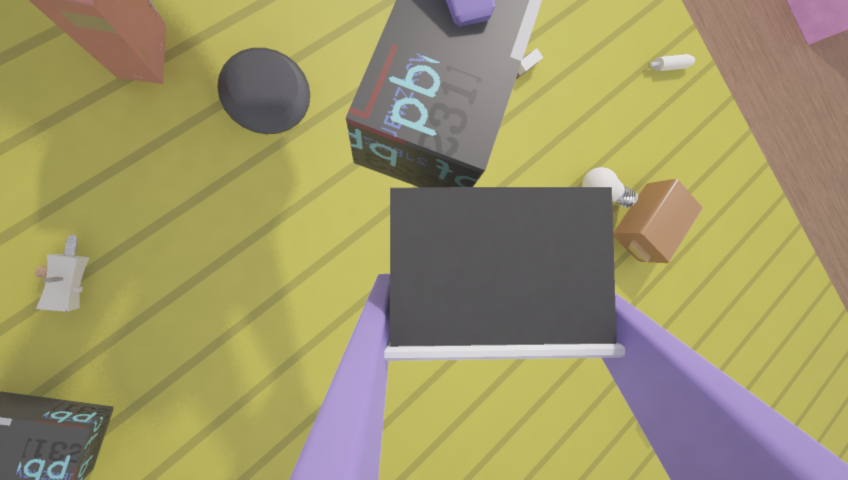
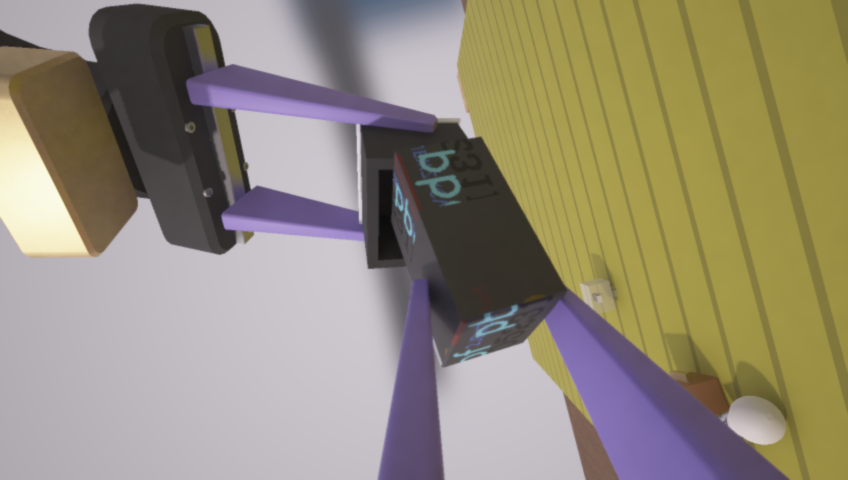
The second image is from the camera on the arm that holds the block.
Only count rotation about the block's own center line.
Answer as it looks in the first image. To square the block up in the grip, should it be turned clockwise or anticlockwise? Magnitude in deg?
5.6° clockwise
